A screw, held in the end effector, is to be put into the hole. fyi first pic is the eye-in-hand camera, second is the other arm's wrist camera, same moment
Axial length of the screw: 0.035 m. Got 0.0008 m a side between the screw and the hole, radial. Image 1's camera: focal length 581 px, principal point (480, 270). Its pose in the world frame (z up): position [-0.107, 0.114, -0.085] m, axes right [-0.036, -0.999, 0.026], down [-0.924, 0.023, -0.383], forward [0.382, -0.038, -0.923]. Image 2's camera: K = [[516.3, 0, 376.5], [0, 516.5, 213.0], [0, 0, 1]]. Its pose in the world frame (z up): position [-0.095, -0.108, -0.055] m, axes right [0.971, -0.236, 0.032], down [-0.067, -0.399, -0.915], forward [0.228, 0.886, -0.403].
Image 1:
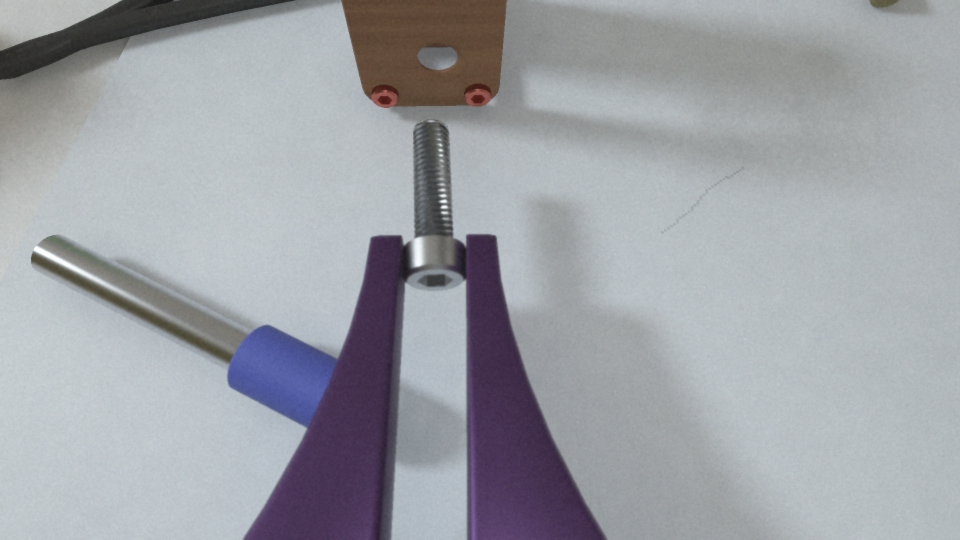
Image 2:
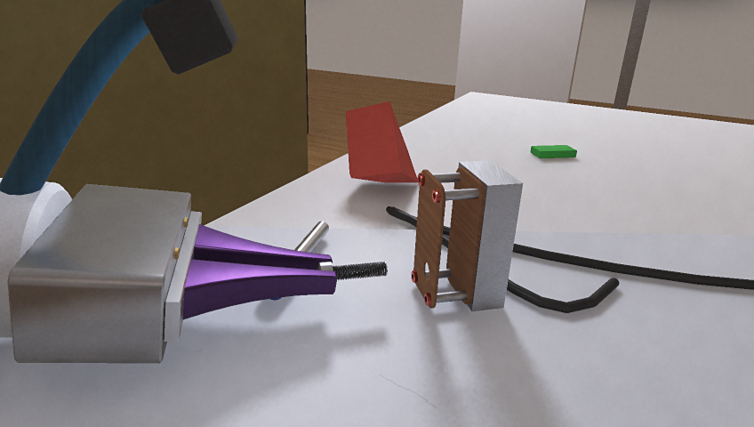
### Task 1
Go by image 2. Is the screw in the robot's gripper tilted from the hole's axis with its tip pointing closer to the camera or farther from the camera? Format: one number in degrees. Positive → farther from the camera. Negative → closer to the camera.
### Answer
1.5
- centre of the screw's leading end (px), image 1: (431, 130)
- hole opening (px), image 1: (437, 61)
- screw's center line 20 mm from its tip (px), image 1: (433, 210)
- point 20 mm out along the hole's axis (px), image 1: (438, 132)
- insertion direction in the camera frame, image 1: [-0.04, -0.92, 0.38]
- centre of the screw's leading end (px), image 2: (385, 268)
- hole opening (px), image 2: (425, 271)
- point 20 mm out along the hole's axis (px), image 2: (389, 274)
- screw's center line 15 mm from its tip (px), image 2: (357, 271)
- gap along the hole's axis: 21.6 mm
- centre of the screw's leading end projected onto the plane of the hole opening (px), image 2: (424, 265)
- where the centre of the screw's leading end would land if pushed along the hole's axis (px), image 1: (430, 52)
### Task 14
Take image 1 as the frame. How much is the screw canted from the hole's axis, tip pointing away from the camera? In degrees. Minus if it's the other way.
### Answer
1.0
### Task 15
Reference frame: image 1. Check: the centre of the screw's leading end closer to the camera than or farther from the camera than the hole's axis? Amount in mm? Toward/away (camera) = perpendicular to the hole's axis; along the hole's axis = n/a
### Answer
2.9 mm closer
